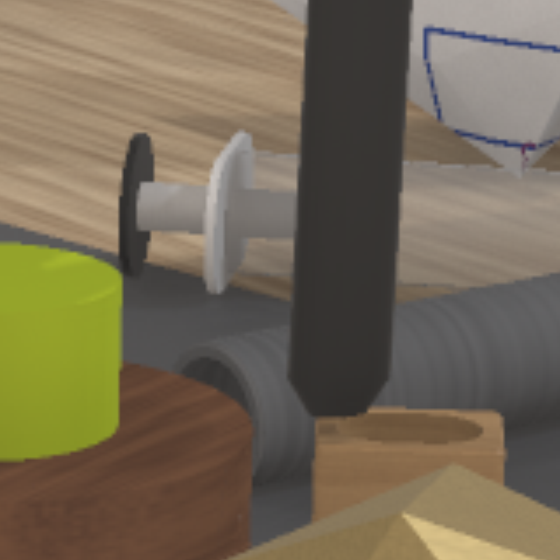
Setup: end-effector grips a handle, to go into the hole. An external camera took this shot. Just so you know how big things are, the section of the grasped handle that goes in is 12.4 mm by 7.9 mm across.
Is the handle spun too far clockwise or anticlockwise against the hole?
anticlockwise
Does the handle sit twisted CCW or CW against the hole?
It sits twisted 32° CCW.
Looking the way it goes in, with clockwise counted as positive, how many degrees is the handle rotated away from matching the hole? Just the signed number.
-32
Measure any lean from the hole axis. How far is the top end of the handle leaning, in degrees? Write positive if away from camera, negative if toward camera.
-3°
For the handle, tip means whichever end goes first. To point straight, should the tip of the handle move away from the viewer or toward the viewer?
toward
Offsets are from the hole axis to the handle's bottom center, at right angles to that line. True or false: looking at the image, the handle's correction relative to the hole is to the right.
True
